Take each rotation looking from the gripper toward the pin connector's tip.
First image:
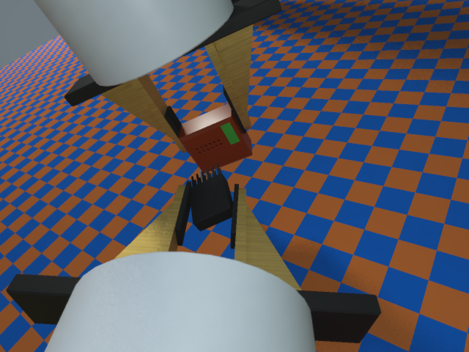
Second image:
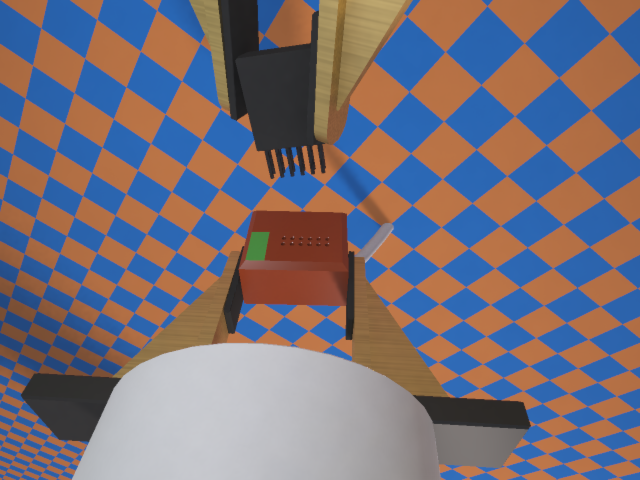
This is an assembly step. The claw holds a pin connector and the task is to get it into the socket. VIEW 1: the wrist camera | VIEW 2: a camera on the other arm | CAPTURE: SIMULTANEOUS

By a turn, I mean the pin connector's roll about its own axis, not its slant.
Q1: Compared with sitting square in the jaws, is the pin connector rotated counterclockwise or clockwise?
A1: Counterclockwise
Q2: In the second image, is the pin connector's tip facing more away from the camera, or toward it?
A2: Away
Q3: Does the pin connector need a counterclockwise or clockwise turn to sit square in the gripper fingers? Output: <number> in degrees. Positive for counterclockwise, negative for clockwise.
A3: -25
